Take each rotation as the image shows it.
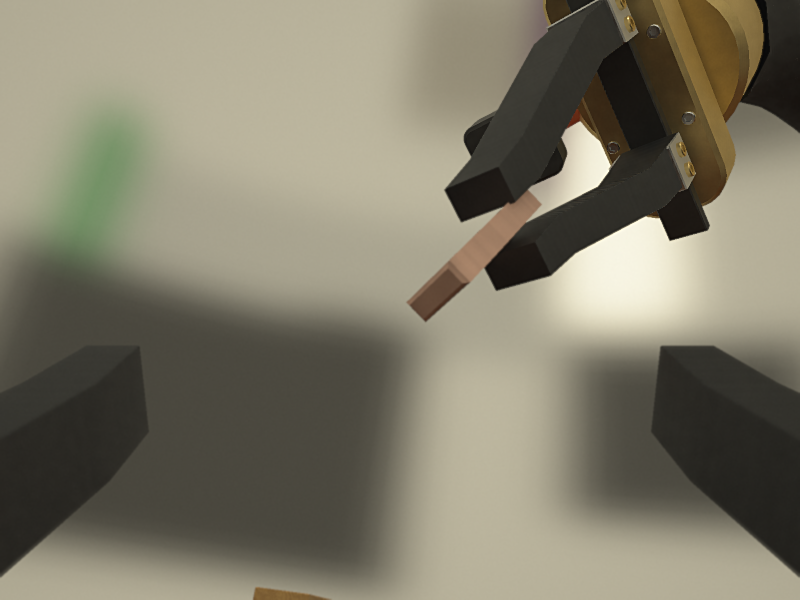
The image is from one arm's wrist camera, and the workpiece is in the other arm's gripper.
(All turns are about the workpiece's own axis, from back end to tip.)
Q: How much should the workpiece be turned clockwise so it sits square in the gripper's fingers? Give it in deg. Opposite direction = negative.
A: 21
